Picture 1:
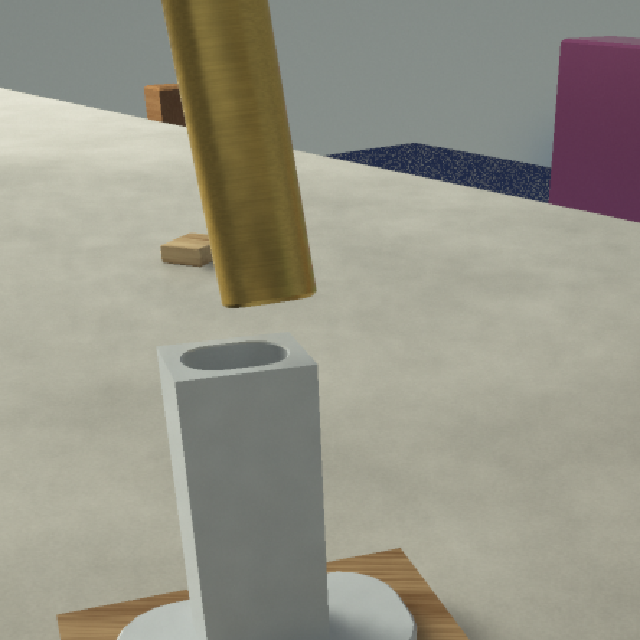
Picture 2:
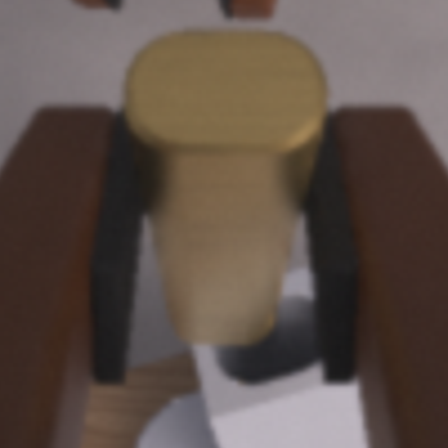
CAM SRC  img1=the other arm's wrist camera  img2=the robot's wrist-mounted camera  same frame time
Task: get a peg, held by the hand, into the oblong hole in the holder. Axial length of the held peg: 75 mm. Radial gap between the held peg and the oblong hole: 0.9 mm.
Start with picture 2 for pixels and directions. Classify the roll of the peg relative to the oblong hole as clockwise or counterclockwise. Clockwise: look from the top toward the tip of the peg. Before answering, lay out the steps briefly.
Across its tip, its midline runs from x=173, y=309 to x=270, y=309
Matched to the oblong hole, that would run from x=174, y=322 to x=268, y=296
So it's rolled about 14° clockwise
Answer: Clockwise
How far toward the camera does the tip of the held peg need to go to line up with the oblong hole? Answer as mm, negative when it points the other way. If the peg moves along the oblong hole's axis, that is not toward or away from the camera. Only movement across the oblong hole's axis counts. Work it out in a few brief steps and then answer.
Picture 2: tip at x=221, y=309, oblong hole at x=271, y=337
Picture 1: tip at x=270, y=301, oblong hole at x=235, y=355
Let g be the gap along the axis, d the offset away from picture 2's camera, and s the offset to the right in picture 2
s ≈ -4.8 mm
In picture 2 it looks 4.1 mm out along the axis: 0.37 g + 0.93 d + 0.04 s = 4.1
In picture 1 it looks 6.5 mm out along the axis: 0.94 g - 0.33 d - 0.06 s = 6.5
Solving: g = 7.2 mm, d = 1.7 mm
Answer: +1.7
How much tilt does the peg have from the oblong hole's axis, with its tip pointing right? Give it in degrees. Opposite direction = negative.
-4
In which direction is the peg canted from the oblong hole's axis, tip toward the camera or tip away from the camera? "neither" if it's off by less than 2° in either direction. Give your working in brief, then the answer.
If it were straight, the peg would be seen about 23° from end-on
It's seen about 9° from end-on
Its top leans 23 - 9 = 14° toward the camera, so its tip points away from the camera
Answer: Away
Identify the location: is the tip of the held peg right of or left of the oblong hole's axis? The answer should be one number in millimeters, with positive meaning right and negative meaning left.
-4.8
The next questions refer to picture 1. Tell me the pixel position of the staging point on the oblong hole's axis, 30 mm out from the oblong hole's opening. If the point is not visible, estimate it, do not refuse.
x=213, y=109
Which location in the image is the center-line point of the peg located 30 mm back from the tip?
x=223, y=45
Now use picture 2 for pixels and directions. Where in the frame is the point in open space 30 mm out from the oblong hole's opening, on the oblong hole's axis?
x=245, y=221
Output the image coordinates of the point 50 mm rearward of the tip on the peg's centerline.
x=223, y=196
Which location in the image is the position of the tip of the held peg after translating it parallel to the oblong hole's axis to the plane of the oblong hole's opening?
x=228, y=334
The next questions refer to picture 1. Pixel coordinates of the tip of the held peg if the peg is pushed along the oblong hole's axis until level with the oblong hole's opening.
x=273, y=355
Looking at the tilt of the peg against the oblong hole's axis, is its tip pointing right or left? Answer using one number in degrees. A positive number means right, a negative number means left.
+6
